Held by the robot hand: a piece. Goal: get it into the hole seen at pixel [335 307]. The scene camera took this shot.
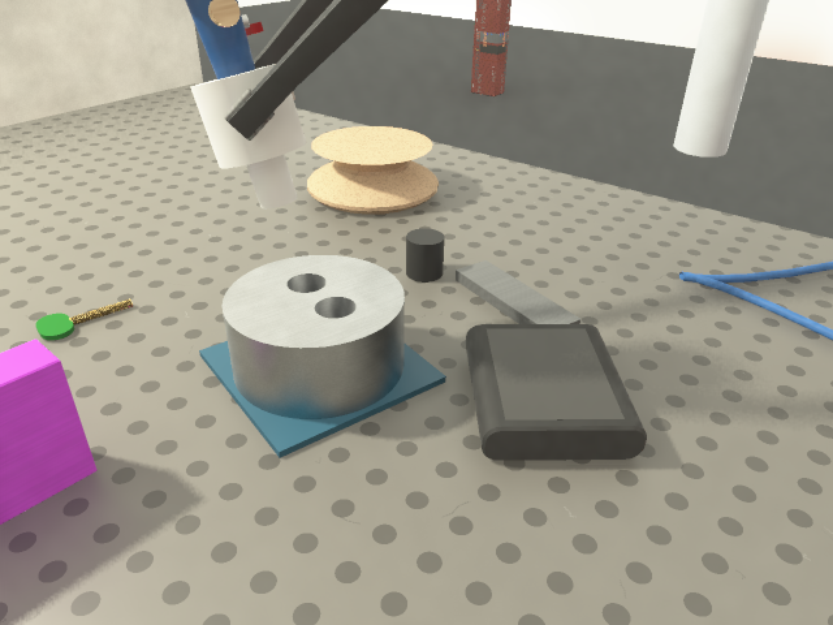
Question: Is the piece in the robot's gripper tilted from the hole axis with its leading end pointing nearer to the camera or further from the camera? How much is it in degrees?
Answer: 10.6 degrees nearer
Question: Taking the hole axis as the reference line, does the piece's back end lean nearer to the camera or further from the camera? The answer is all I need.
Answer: further
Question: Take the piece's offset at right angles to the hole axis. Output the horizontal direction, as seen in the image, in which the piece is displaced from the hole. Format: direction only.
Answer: left
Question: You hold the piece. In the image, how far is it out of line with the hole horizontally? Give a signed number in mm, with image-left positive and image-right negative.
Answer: +20 mm
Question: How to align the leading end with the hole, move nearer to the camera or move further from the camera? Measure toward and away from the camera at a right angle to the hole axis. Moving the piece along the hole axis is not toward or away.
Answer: nearer
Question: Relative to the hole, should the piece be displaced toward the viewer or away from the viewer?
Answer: Toward the viewer
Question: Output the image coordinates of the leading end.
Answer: (279, 203)
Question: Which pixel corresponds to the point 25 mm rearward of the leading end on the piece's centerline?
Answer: (260, 144)
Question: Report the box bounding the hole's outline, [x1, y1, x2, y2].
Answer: [314, 296, 356, 318]
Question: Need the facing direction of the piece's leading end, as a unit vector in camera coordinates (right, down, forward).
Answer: [0.24, 0.89, 0.39]
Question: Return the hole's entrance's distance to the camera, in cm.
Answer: 28.9 cm
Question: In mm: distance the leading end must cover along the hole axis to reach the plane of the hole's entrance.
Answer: 40 mm
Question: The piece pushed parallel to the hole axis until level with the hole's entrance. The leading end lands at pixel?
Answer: (287, 283)
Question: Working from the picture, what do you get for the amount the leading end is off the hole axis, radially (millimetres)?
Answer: 31
